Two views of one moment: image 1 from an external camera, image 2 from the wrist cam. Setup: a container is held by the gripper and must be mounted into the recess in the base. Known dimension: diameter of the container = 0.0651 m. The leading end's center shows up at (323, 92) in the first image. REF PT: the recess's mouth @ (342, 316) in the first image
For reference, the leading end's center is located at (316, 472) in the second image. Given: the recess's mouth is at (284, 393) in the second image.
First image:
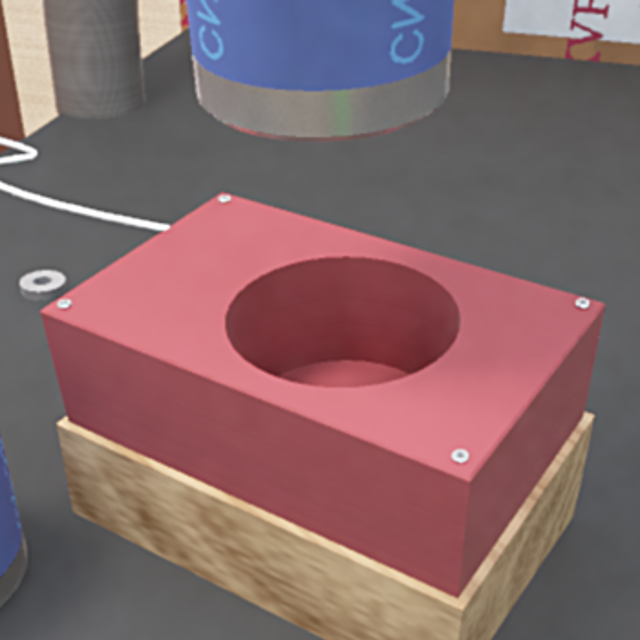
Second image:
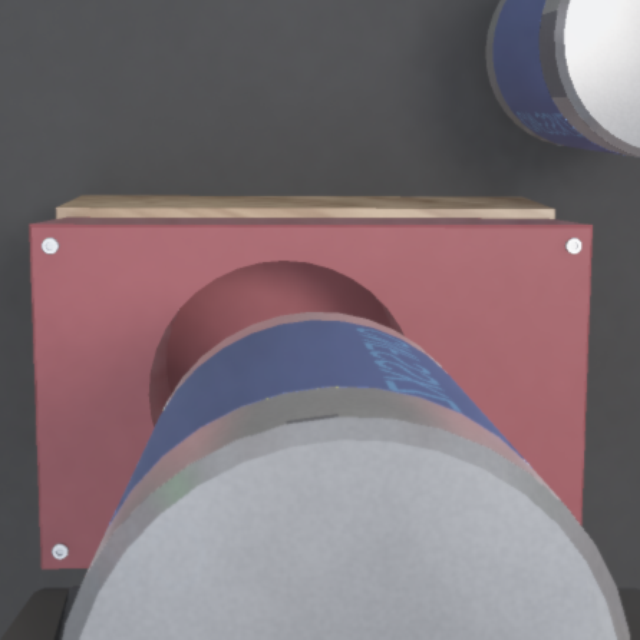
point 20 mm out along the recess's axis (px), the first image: (341, 258)
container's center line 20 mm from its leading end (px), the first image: (321, 12)
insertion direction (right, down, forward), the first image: [0.02, 0.76, 0.65]
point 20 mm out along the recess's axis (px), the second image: (285, 411)
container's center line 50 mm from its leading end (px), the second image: (331, 576)
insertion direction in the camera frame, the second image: [-0.07, -0.12, 0.99]
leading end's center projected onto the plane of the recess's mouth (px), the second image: (304, 396)
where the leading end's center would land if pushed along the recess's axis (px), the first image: (328, 309)

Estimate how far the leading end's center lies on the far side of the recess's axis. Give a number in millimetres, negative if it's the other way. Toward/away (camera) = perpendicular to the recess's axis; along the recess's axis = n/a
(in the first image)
3.6

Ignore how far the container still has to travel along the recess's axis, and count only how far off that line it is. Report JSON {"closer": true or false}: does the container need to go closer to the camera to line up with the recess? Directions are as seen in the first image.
{"closer": true}
